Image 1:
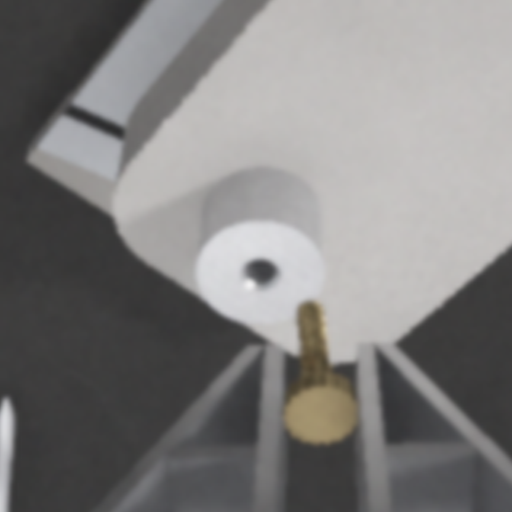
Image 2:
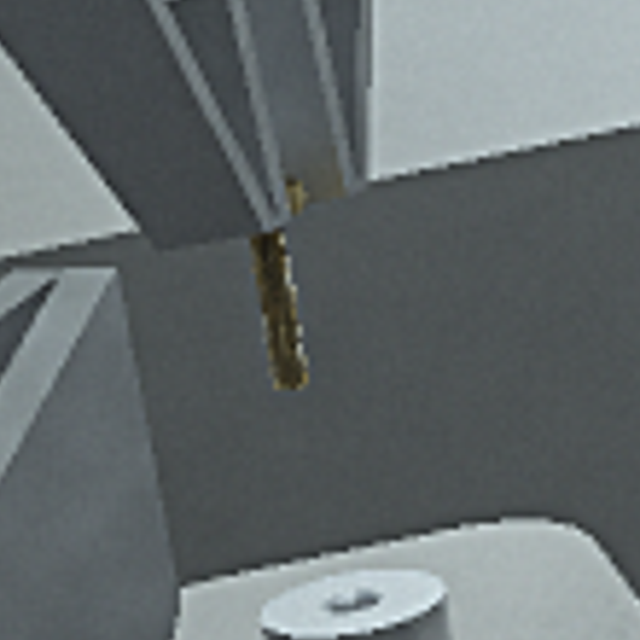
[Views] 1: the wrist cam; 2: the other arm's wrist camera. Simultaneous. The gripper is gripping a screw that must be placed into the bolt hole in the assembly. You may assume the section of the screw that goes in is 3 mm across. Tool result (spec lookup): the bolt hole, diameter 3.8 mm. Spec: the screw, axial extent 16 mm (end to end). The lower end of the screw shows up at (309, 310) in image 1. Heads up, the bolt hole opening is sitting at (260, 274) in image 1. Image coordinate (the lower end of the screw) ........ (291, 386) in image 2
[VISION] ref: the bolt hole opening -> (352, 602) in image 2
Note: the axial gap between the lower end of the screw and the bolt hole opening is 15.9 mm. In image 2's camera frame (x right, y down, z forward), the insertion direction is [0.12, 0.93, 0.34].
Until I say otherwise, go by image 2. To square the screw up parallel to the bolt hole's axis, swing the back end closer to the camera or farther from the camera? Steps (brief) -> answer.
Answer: If it were straight, the screw would be seen about 74° from end-on
It's seen about 78° from end-on
Its back end leans 78 - 74 = 4° farther from the camera, so its leading end points closer to the camera
Answer: closer
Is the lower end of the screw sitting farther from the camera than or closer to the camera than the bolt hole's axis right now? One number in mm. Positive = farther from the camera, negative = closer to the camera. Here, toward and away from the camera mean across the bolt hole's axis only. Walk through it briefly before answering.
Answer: Image 2: leading end at (291, 386), bolt hole at (352, 602)
Image 1: leading end at (309, 310), bolt hole at (260, 274)
Let g be the gap along the axis, d the offset away from image 2's camera, and s the offset to the right in image 2
s ≈ -1.7 mm
In image 2 it looks 18.1 mm out along the axis: 0.95 g + 0.33 d = 18.1
In image 1 it looks 3.5 mm out along the axis: 0.61 g - 0.57 d + 0.55 s = 3.5
Solving: g = 15.9 mm, d = 9.2 mm
Answer: 9.2
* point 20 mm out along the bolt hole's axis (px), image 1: (257, 392)
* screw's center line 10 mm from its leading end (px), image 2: (270, 265)
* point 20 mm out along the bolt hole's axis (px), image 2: (310, 365)
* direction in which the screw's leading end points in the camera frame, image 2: [0.13, 0.96, 0.27]
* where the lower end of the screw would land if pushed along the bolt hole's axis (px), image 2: (324, 569)
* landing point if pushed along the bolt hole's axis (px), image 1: (308, 219)
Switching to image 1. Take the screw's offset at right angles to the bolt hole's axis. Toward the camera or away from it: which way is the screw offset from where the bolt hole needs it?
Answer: Toward
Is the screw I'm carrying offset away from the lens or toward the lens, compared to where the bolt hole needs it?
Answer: It's offset toward the lens.
